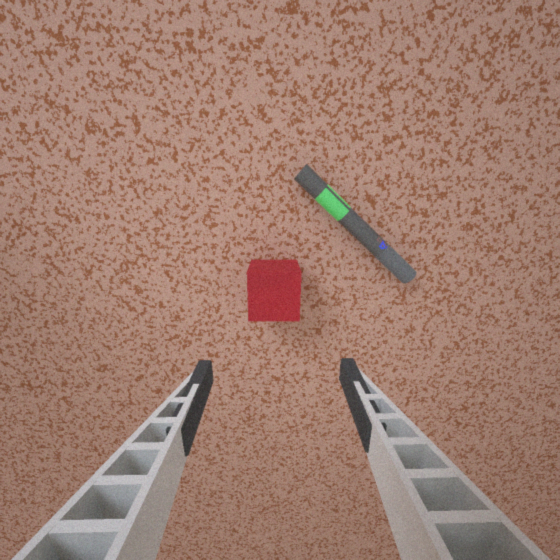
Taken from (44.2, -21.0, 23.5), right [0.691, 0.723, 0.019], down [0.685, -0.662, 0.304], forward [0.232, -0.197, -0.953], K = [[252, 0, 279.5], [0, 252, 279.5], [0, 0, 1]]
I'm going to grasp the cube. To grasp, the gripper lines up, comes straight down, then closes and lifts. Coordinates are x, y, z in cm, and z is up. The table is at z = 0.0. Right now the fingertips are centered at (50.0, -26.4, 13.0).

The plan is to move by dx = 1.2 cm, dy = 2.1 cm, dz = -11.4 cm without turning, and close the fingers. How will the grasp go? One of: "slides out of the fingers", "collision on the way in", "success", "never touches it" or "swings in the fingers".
collision on the way in
